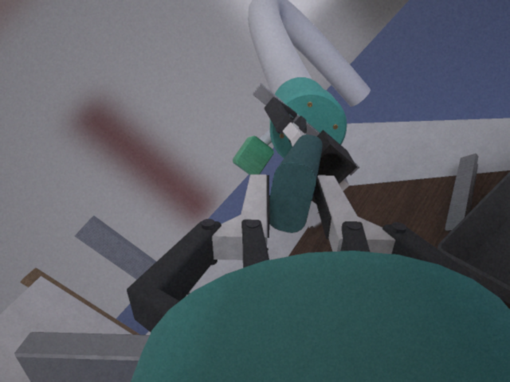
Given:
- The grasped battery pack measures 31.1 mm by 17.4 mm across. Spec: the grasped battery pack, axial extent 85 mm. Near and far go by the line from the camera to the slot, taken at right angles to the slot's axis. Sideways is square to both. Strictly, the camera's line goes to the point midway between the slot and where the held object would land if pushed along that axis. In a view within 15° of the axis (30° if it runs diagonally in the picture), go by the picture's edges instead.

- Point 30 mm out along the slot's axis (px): (330, 197)
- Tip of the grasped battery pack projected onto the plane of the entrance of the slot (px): (305, 155)
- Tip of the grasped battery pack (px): (306, 157)
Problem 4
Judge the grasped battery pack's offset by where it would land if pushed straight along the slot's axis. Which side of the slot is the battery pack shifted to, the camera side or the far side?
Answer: The camera side, 19.6 mm.
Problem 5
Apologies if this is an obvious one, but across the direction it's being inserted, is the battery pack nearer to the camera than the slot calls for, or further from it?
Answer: nearer
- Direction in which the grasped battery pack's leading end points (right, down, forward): [0.23, -0.30, 0.92]
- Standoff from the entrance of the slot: 4.4 mm
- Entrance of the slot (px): (323, 176)
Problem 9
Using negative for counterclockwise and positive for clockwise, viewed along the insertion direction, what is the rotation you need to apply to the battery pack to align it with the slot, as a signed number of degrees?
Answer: +31°
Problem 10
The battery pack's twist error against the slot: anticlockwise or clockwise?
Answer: The twist error is anticlockwise.
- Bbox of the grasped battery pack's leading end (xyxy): [291, 134, 322, 180]
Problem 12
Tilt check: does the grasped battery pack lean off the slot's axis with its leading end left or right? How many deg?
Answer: 7° right
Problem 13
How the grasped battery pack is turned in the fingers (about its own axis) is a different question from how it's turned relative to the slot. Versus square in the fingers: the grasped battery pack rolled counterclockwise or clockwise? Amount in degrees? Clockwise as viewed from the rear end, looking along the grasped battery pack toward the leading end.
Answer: 9° clockwise
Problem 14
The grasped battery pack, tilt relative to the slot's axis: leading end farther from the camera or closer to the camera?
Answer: Farther
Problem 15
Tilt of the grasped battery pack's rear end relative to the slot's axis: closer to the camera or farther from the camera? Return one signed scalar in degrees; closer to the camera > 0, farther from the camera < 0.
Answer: 15
